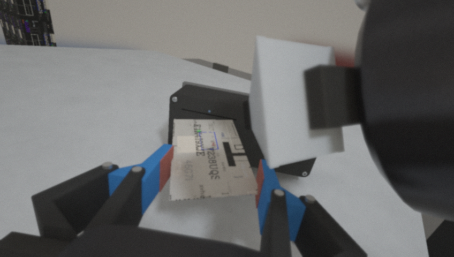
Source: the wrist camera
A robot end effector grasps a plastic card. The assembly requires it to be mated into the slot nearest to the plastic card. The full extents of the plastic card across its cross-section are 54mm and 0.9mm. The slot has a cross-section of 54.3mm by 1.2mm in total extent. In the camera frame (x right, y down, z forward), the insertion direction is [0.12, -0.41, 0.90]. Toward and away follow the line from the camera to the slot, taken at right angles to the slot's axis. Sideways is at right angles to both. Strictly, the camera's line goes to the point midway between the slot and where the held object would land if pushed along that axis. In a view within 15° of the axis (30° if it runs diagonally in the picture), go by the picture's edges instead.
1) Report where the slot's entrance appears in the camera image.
[209, 114]
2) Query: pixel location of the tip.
[204, 119]
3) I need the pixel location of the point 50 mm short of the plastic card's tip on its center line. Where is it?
[210, 156]
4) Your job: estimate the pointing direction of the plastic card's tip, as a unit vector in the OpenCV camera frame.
[-0.18, -0.56, 0.81]
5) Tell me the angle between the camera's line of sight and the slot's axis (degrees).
24°
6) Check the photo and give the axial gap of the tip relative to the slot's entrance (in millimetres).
10 mm
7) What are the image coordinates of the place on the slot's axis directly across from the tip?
[206, 118]
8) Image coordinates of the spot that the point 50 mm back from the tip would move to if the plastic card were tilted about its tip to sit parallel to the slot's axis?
[188, 146]
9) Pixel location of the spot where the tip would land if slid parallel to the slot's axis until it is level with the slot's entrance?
[206, 116]
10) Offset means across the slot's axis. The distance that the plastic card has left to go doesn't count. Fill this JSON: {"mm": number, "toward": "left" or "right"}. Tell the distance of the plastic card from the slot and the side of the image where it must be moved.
{"mm": 2, "toward": "right"}
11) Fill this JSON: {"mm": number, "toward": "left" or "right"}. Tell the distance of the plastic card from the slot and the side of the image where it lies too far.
{"mm": 2, "toward": "left"}
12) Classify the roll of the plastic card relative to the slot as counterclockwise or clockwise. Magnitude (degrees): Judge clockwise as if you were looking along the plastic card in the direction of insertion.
counterclockwise, 2°
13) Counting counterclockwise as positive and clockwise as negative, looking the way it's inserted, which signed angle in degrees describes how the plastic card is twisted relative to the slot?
2°
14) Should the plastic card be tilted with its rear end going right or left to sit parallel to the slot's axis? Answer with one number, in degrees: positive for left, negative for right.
20
